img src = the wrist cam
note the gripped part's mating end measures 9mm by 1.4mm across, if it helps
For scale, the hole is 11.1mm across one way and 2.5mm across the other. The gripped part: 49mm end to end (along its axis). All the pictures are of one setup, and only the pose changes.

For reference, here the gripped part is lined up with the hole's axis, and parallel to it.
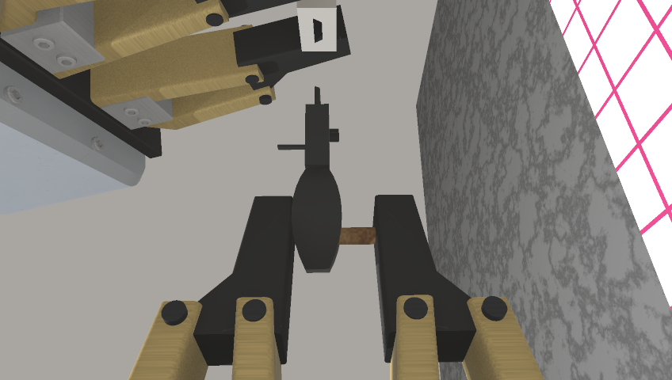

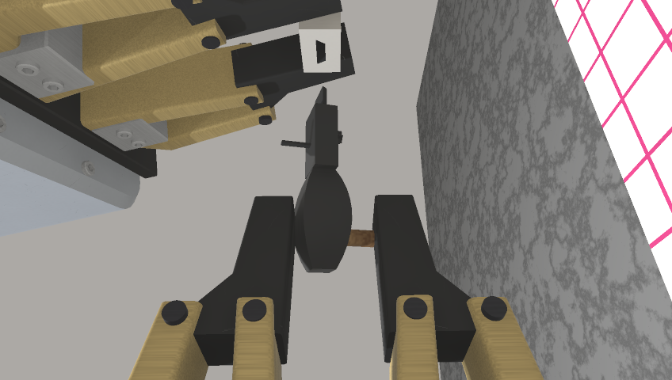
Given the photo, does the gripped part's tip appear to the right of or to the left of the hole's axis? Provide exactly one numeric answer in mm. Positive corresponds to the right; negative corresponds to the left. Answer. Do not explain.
0.0
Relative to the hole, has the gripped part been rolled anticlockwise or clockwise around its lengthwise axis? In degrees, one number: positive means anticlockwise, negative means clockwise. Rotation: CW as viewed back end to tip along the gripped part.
-16
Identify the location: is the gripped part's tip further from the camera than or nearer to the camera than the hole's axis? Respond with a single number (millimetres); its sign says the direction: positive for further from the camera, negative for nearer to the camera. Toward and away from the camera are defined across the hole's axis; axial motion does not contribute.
+4.5
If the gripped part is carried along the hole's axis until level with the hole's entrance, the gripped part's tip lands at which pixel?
[321, 62]

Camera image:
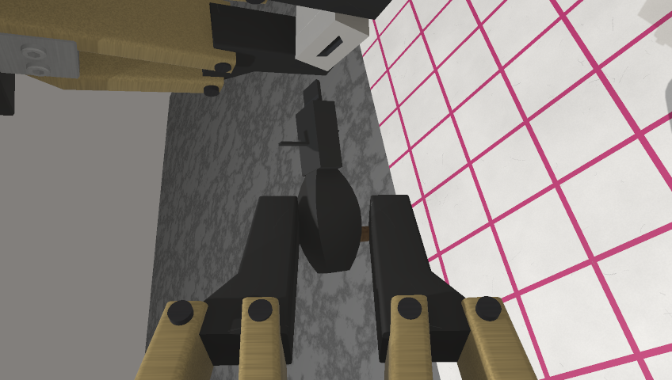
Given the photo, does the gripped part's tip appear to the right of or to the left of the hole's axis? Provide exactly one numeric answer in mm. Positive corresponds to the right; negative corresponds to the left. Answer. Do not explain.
-5.1
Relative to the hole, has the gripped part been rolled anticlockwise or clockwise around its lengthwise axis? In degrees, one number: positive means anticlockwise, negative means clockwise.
+8
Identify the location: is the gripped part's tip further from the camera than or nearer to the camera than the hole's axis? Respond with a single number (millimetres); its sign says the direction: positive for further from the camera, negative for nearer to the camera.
+1.6
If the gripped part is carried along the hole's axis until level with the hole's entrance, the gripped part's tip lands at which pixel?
[311, 51]

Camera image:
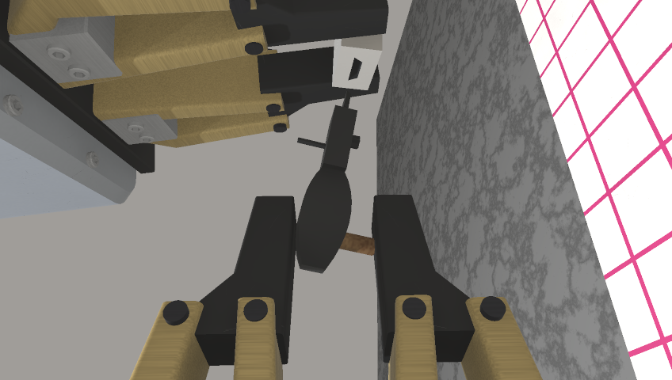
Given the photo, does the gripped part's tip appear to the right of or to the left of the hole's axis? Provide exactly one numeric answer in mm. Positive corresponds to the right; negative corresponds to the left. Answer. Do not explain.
-2.2
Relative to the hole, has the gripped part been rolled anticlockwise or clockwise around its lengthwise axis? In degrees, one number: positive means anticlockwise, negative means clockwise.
-1
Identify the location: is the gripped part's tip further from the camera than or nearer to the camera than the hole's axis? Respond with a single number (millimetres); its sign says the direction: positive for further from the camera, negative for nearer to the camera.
+3.6
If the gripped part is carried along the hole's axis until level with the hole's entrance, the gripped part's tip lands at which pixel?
[347, 77]

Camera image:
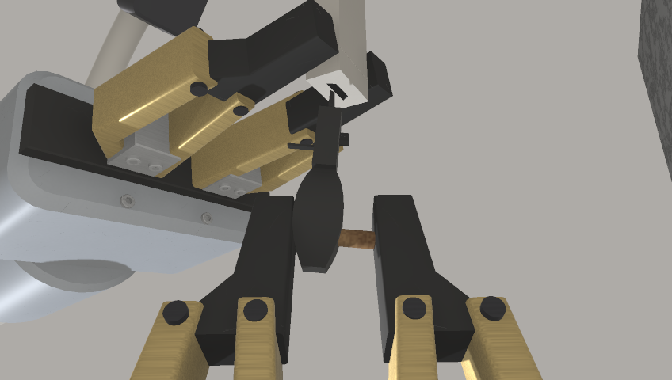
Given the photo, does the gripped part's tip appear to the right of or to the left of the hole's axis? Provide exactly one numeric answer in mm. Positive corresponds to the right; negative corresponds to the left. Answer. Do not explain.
-1.8
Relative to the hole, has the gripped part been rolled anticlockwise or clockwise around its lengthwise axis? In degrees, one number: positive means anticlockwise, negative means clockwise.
-27
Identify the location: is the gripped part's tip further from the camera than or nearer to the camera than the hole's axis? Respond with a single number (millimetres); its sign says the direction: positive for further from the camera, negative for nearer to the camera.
-3.7
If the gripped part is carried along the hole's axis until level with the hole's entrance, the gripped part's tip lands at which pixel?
[332, 84]

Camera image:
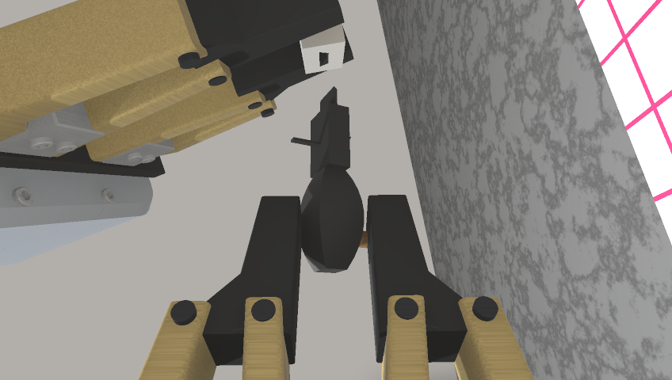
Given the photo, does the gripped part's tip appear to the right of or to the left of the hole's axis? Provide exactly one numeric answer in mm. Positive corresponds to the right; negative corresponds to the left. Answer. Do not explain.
-0.4
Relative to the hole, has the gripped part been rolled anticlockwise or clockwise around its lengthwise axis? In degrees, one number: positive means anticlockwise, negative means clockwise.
-26
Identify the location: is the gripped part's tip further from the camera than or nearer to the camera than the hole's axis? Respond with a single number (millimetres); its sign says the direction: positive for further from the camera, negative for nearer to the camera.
+4.3
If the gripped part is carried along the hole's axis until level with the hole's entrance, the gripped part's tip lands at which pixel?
[323, 64]
